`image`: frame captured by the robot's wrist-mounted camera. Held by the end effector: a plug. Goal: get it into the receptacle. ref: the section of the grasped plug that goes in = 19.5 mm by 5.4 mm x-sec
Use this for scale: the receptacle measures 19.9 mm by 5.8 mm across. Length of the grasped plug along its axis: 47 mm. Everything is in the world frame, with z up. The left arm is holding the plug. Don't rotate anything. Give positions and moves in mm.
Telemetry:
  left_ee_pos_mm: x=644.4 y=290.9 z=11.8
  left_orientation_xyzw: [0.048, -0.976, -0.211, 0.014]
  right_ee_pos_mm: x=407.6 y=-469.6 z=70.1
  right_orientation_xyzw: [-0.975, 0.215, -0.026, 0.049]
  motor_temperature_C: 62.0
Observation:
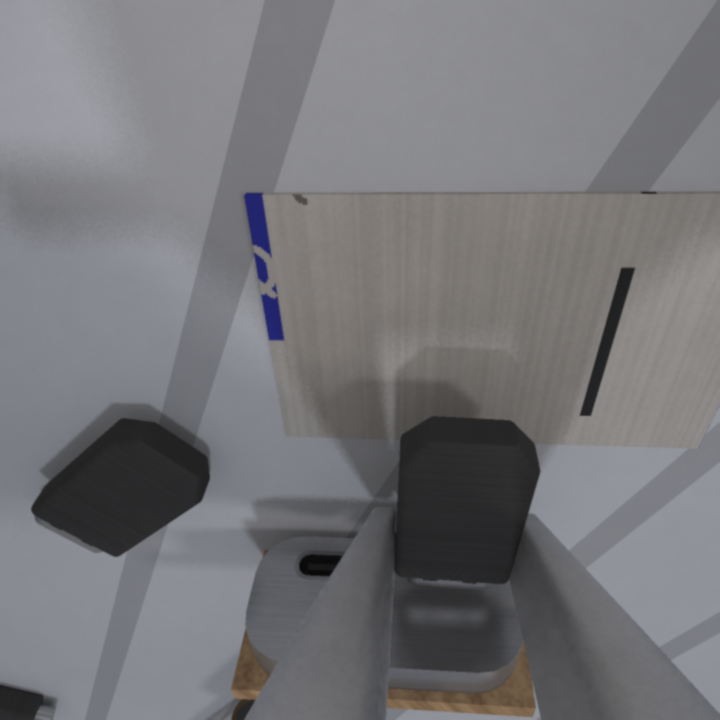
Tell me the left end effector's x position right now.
644.4
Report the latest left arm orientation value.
[0.048, -0.976, -0.211, 0.014]
